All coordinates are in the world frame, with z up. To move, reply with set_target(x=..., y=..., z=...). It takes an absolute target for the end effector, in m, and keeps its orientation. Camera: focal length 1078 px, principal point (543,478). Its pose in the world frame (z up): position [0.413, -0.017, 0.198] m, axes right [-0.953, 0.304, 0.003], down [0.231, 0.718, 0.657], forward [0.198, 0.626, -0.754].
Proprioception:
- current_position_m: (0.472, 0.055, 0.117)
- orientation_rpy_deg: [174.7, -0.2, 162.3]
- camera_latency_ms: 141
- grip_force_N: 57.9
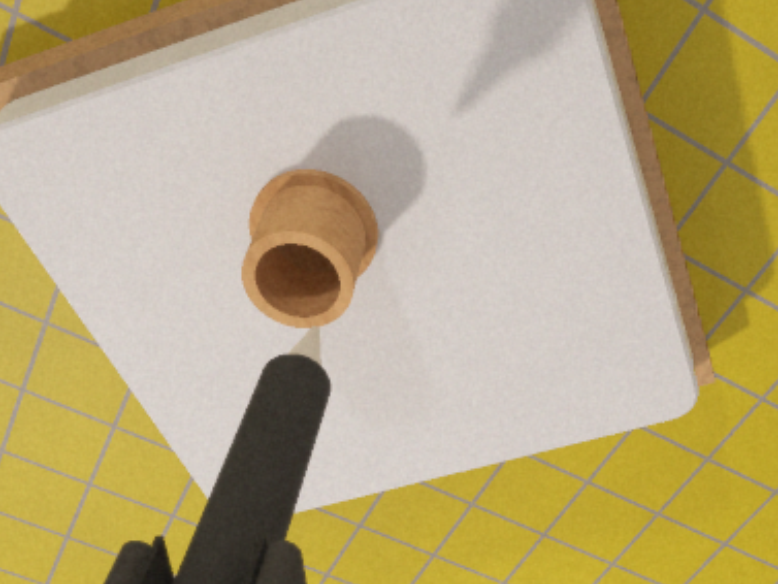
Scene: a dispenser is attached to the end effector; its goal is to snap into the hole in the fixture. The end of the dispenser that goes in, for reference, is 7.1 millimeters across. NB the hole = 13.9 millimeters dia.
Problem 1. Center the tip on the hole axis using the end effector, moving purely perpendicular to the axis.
set_target(x=0.477, y=0.054, z=0.117)
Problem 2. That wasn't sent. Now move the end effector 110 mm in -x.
set_target(x=0.362, y=0.055, z=0.117)
